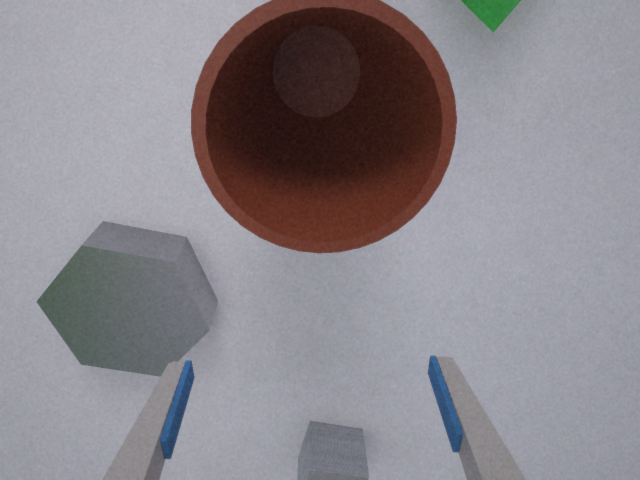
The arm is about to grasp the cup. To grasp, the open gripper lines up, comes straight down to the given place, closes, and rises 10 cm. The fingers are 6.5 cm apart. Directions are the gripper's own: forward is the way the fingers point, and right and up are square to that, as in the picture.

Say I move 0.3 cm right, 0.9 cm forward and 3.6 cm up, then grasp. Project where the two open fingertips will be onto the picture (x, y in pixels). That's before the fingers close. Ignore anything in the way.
(193, 237) and (444, 234)

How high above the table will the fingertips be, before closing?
11.4 cm

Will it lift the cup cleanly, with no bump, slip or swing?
No

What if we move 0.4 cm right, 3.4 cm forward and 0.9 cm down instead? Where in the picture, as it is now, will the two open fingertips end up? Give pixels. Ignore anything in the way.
(228, 319) and (415, 316)
